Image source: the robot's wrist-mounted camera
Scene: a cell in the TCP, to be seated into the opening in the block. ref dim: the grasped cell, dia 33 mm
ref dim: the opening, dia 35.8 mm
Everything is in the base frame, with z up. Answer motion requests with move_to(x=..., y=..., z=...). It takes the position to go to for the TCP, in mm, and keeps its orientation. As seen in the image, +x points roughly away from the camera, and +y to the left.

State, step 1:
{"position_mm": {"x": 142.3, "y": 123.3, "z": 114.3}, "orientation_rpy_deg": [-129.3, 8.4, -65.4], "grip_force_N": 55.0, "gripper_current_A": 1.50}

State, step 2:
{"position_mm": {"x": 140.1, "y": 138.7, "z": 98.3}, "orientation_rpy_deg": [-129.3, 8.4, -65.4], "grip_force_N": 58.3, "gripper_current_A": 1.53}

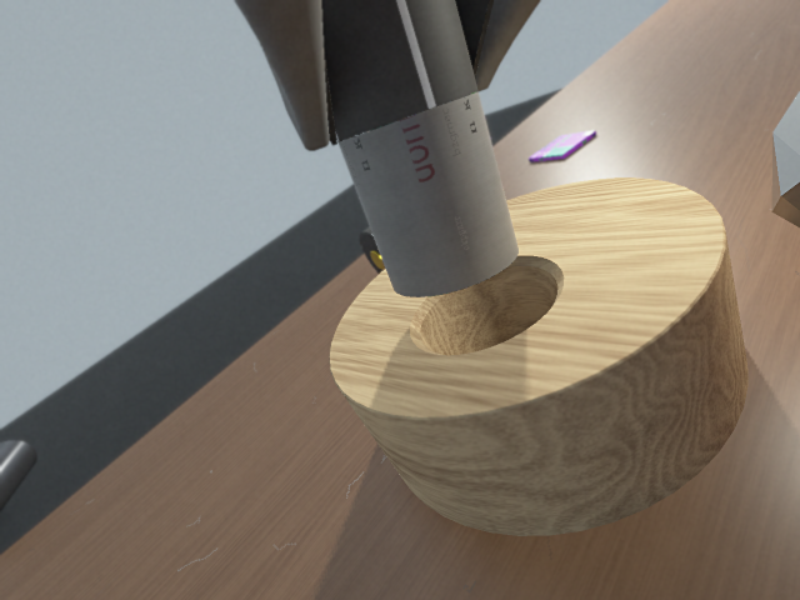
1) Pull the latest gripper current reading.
1.53 A
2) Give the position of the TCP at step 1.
{"x": 142.3, "y": 123.3, "z": 114.3}
